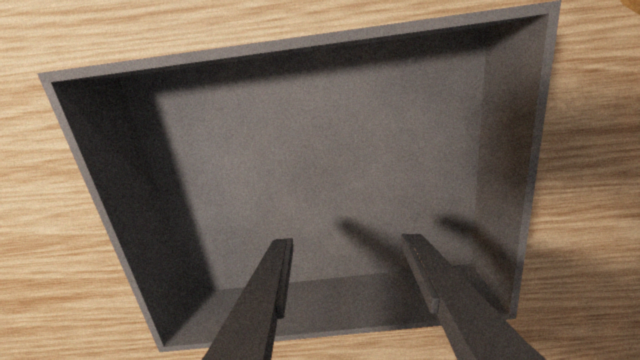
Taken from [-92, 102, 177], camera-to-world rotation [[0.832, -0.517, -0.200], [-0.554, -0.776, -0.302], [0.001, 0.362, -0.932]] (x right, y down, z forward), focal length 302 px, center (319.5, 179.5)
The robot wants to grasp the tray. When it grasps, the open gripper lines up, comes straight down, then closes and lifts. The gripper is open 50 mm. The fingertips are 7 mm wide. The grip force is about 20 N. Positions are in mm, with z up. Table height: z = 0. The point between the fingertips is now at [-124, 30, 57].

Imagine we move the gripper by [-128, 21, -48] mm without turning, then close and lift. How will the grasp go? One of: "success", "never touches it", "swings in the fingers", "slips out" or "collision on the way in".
success

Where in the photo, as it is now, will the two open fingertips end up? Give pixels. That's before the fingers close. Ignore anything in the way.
[127, 271] and [200, 268]

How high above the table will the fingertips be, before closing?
9 mm
